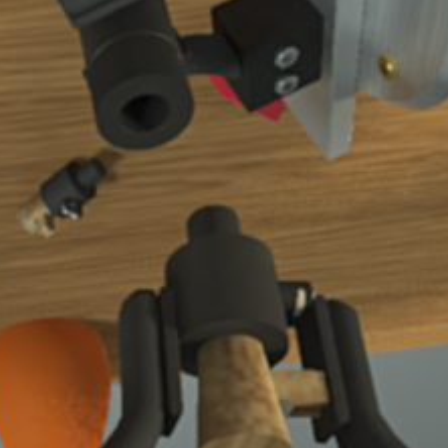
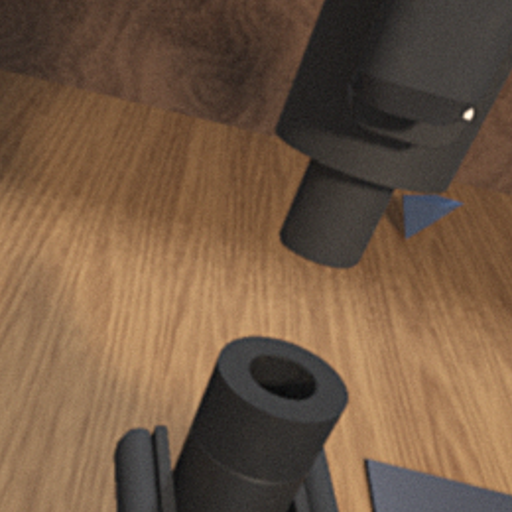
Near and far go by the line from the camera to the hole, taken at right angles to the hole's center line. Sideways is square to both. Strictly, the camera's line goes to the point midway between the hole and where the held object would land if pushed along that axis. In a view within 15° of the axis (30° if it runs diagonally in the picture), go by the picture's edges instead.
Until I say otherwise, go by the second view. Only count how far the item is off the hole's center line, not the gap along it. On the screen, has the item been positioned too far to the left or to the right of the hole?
It has been positioned too far to the left.
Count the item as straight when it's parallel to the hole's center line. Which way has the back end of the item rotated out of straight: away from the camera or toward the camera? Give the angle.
Away from the camera, 7°
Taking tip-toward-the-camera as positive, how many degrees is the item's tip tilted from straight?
7 degrees
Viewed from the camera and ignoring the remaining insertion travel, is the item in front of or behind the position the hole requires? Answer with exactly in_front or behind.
in_front
